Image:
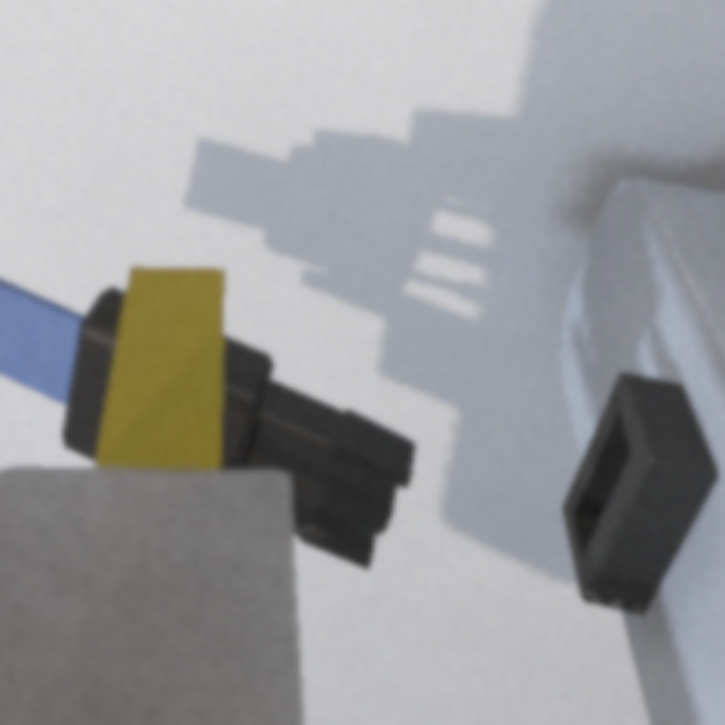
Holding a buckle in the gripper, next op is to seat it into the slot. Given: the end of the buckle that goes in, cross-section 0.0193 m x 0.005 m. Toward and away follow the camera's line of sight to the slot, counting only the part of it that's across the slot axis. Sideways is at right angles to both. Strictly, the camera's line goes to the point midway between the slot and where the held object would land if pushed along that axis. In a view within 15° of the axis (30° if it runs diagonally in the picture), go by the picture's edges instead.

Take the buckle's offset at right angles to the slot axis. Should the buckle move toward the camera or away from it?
away
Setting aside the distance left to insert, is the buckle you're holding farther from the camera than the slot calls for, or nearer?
Nearer
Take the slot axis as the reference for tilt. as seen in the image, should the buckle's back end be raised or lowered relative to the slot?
it should be lowered.
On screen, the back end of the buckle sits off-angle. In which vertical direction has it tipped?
Up
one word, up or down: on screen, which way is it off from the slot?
down
